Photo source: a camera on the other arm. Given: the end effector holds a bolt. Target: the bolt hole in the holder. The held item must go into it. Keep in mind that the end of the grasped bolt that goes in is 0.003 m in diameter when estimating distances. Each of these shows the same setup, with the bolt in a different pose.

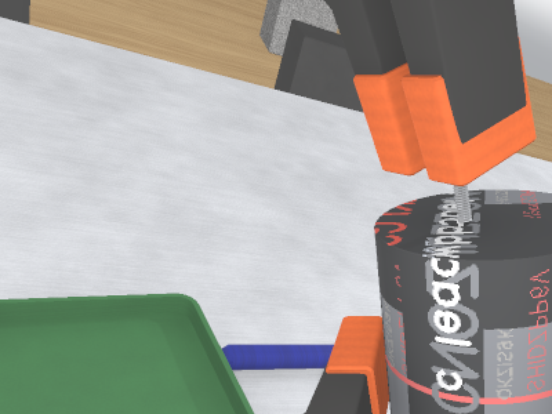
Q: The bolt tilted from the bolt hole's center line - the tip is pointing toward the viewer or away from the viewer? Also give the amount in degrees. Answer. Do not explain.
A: toward, 3.0 degrees
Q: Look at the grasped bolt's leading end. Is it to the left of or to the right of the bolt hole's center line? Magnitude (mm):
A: right, 1 mm
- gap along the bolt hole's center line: 0 mm

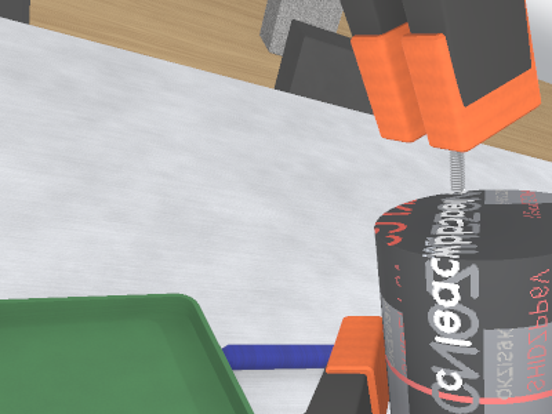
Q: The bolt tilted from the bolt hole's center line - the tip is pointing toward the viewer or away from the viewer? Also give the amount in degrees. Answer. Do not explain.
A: 0.0 degrees
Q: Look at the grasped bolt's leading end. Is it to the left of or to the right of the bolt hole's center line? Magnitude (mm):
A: 0 mm
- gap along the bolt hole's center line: 7 mm

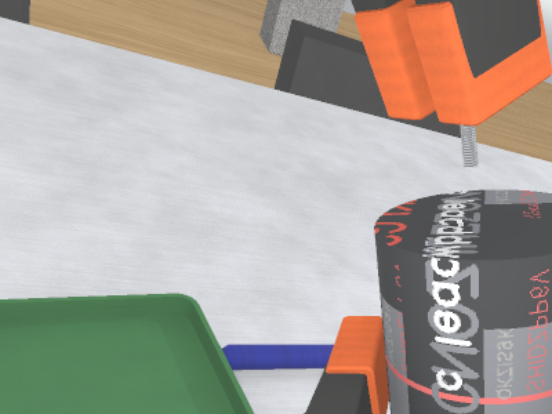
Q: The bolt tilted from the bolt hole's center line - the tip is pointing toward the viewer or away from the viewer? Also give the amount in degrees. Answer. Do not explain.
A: away, 4.0 degrees
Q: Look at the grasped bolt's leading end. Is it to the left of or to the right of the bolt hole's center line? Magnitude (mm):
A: right, 3 mm
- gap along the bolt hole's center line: 11 mm
